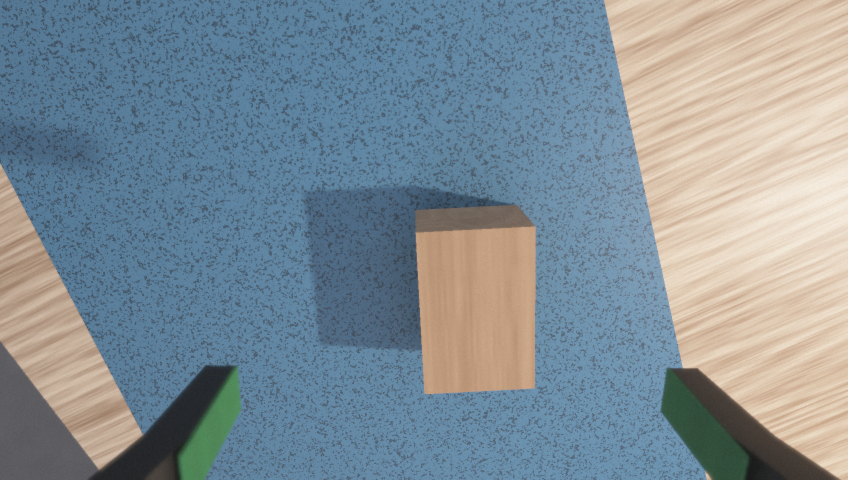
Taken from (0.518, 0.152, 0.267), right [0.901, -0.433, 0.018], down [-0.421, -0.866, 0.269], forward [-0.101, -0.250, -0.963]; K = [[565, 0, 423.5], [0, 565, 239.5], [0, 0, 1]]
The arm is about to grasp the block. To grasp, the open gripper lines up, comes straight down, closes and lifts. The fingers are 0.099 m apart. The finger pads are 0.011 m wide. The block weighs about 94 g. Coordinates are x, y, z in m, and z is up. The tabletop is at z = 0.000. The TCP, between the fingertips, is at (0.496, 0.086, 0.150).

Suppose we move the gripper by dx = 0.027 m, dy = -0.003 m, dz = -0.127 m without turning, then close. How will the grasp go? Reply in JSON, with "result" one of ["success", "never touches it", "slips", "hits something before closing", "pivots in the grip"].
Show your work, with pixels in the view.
Open fingertips: (380, 220) and (601, 223)
Their height above the table: 0.022 m
Way in: clear.
The fingers overlap it by 0.020 m from their tips.
Width at the pads: 0.049 m
Once gripped, the pads press on it head-on.
Weight: about 94 g
Center of mass: (472, 295), 0.036 m horizontally from the middle of where it's gripped
The pads can hold that.
Answer: {"result": "success"}

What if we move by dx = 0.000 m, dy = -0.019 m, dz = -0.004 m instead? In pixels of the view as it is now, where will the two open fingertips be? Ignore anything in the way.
(283, 438) and (680, 440)

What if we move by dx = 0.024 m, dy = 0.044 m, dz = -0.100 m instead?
(314, 130) and (574, 134)

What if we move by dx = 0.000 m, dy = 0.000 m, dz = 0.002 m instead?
(236, 393) and (667, 395)

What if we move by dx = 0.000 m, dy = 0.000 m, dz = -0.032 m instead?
(273, 328) and (615, 331)
